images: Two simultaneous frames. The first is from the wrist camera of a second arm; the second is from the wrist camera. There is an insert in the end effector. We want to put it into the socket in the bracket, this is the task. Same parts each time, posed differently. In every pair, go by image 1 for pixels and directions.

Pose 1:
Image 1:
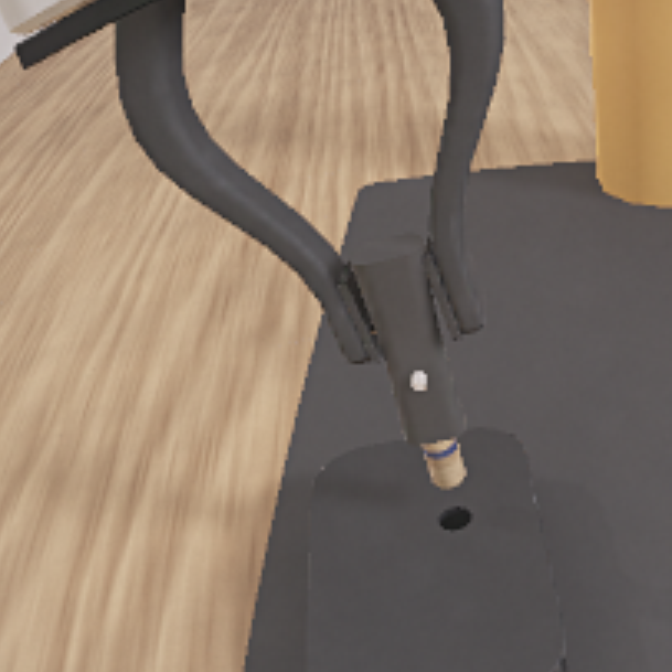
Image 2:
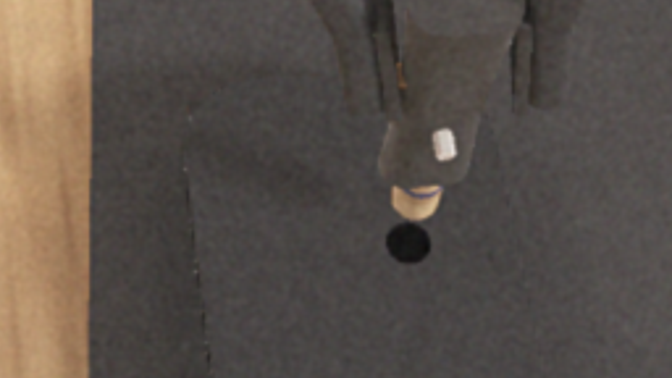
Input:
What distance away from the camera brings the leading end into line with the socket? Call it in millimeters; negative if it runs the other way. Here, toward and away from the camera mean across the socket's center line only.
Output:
-4.0
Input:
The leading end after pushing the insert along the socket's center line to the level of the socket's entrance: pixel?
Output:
(454, 508)

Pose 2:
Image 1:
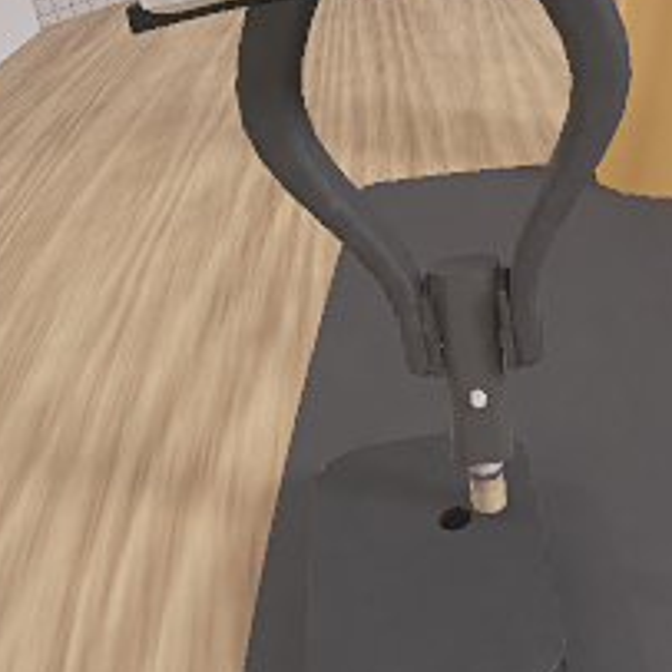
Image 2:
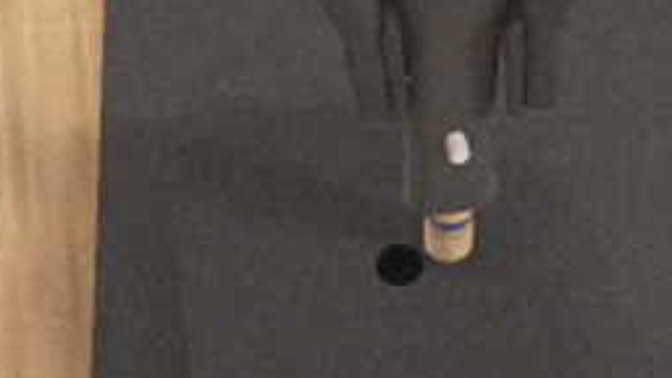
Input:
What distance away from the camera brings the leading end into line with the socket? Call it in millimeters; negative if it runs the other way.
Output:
-2.0
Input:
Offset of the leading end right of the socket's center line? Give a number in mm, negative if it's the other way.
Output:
9.4
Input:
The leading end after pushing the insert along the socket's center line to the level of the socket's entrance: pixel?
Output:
(490, 506)

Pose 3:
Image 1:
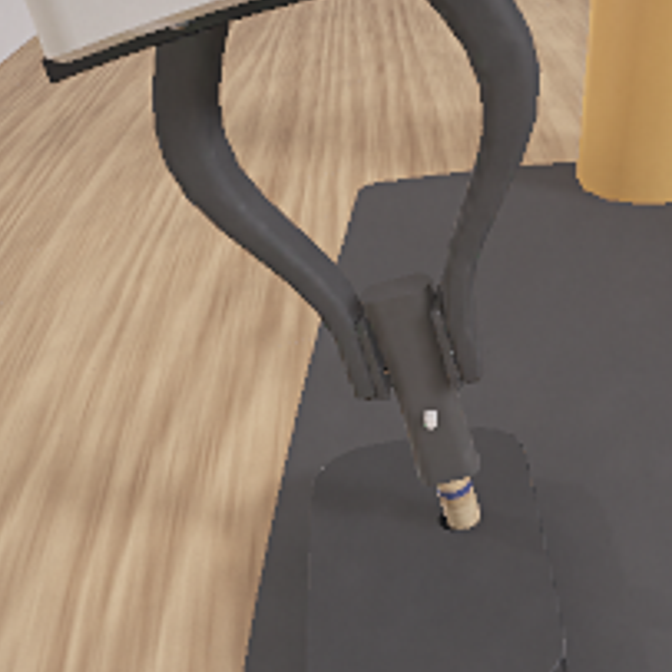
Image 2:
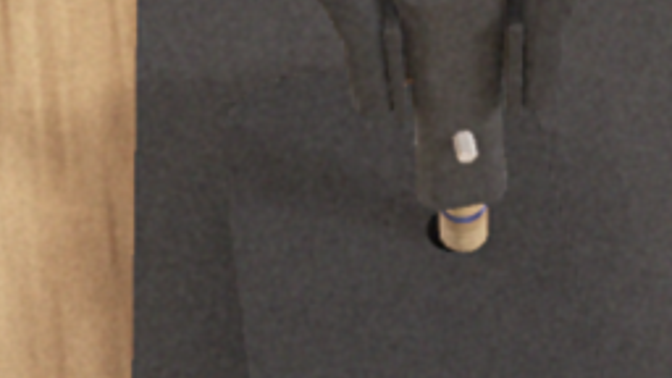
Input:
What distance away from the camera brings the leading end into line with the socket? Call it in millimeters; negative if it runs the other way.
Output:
1.0
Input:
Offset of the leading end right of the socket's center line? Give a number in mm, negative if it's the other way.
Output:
2.3
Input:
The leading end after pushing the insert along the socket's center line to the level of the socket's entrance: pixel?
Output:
(464, 519)

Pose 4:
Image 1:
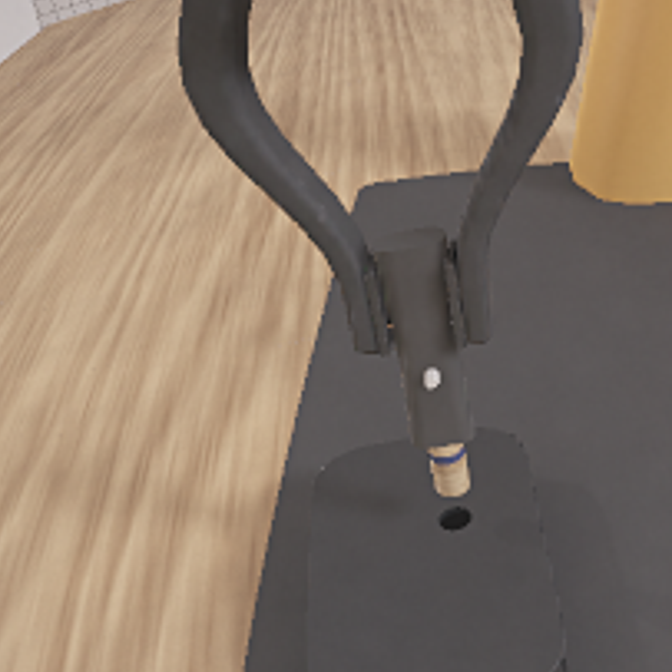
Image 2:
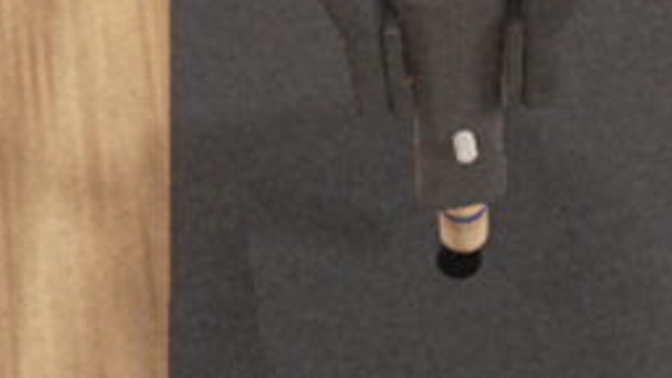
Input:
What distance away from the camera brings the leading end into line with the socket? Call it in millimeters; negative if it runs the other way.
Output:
0.8
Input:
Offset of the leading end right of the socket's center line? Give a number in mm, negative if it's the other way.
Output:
1.1
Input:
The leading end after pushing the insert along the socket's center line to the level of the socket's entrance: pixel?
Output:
(459, 519)

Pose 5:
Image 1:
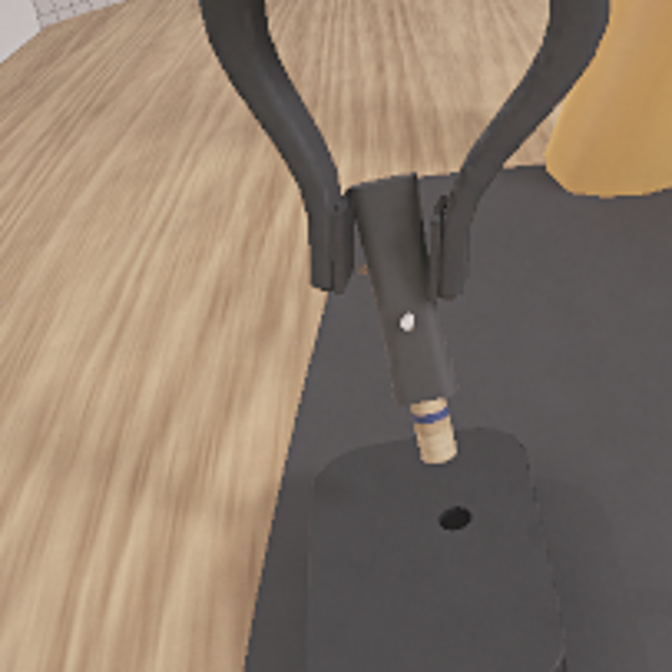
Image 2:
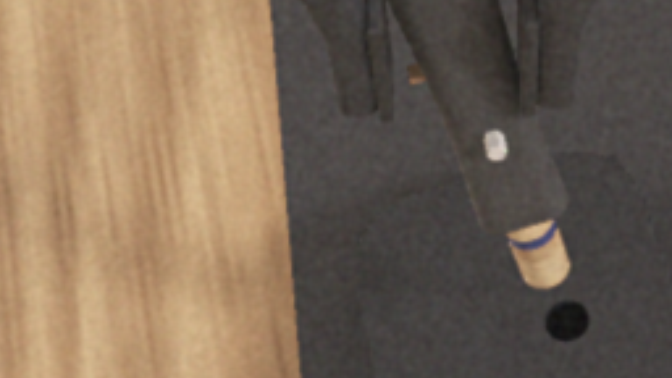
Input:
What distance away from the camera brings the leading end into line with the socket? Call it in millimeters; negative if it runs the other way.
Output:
-1.3
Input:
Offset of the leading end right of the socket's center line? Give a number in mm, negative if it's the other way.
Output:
-0.8
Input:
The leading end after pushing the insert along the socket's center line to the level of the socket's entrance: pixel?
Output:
(451, 516)
